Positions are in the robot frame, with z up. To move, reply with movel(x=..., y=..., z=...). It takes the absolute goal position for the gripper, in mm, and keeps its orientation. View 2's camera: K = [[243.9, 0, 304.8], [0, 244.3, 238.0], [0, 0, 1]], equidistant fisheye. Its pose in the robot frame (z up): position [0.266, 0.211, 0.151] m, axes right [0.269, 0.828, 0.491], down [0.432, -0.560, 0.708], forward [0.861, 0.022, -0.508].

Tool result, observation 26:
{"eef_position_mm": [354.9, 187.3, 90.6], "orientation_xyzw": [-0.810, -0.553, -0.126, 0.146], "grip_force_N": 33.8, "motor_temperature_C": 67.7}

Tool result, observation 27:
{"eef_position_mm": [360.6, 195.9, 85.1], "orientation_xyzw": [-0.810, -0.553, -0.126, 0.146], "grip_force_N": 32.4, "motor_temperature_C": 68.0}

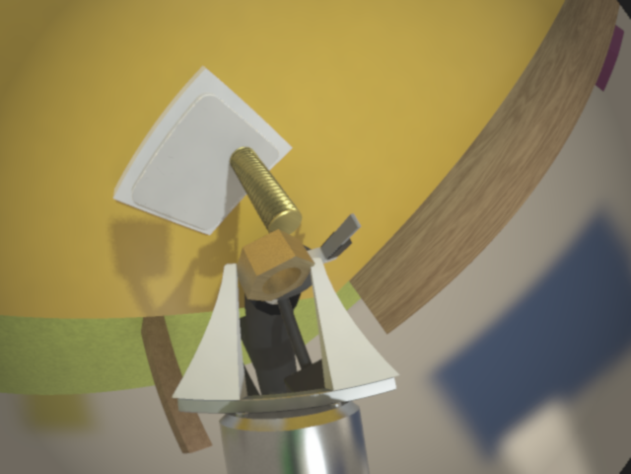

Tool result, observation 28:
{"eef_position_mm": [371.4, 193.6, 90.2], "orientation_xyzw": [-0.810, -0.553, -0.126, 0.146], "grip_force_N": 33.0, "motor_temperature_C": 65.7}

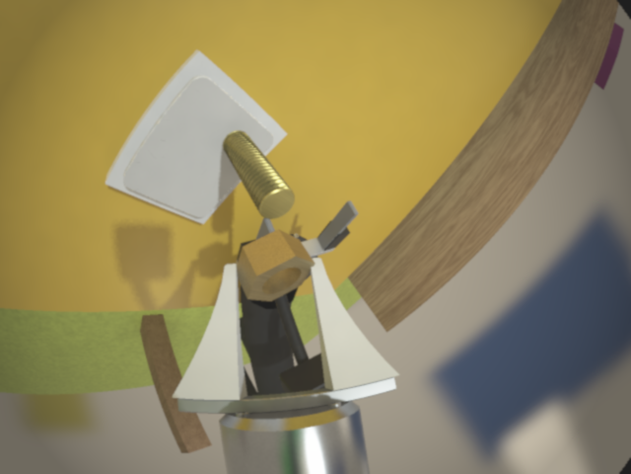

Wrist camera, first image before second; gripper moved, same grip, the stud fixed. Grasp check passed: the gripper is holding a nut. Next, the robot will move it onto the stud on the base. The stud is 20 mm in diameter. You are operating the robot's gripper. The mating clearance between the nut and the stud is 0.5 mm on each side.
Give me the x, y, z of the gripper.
[371.4, 193.6, 90.2]
